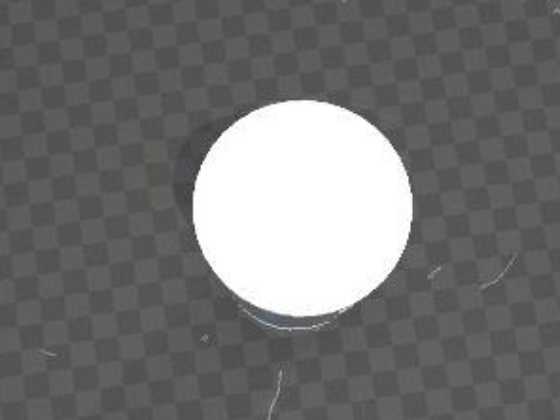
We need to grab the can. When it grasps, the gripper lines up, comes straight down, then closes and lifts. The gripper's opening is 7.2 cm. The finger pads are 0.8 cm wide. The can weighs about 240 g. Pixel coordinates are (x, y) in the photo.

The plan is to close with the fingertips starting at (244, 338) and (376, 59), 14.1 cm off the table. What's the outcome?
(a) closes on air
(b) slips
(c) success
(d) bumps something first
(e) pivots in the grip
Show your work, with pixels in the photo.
Way in: clear.
Between the pads: nothing. They close 0.7 cm short of it.
Answer: a
